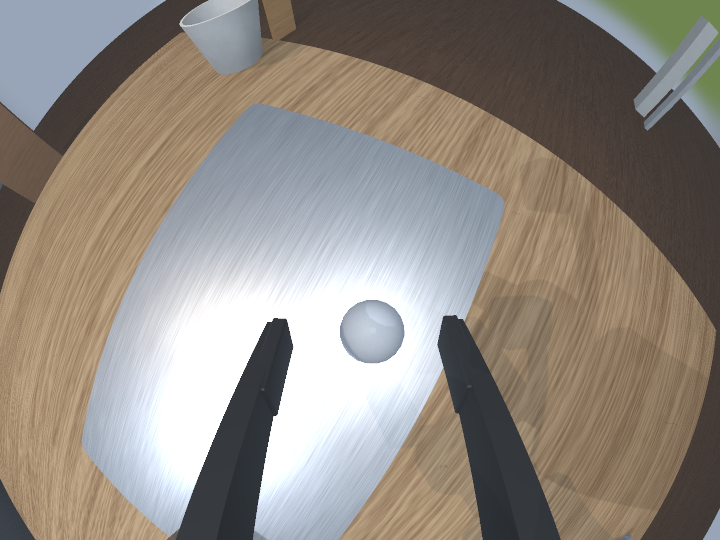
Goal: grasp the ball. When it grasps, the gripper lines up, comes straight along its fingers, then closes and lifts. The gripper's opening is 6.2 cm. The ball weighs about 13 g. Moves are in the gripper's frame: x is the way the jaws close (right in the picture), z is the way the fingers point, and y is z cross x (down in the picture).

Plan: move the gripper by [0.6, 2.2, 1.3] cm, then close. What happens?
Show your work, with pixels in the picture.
Open fingertips: [315, 347] and [439, 344]
Their height above the table: 2.9 cm
Way in: clear.
The fingers overlap it by 0.3 cm from their tips.
They meet a corner or a slope.
That's too steep for friction to hold.
Answer: It slips out as the fingers close.
